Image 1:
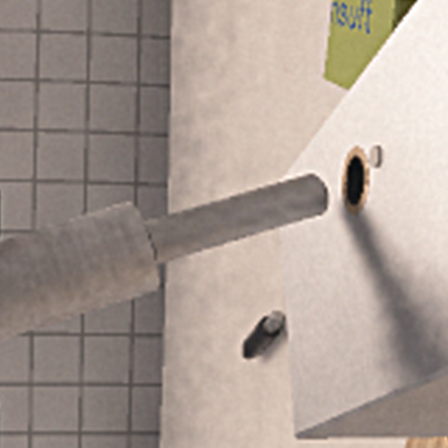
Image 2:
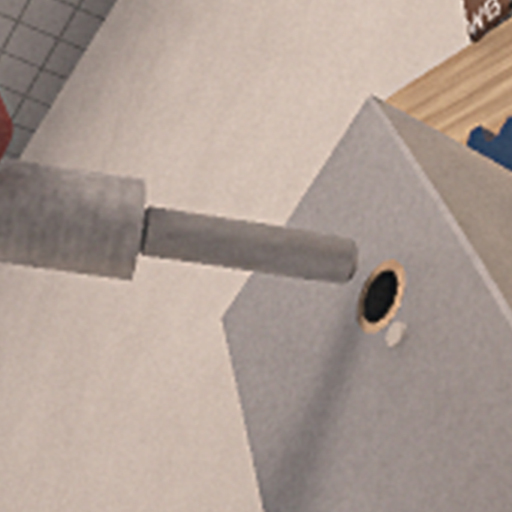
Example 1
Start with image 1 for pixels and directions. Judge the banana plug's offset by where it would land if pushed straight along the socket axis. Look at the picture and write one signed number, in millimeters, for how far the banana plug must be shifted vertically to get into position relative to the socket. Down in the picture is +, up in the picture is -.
-1.3 mm

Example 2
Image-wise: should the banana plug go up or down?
Up

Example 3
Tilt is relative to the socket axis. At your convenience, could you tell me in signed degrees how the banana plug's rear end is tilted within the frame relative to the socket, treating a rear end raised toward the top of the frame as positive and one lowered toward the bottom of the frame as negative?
-18°

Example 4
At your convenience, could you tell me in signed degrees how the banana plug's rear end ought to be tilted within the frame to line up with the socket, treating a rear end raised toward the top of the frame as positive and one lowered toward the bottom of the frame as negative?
+18°

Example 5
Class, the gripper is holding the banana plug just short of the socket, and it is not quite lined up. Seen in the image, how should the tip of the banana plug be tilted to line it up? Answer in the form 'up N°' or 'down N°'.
down 18°

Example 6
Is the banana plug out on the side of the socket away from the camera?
Yes

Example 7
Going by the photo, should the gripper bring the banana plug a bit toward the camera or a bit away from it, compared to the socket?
A bit toward the camera, 3.3 mm.

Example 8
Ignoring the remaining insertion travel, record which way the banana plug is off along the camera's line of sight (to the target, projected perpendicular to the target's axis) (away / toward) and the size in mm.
Away, 3.3 mm
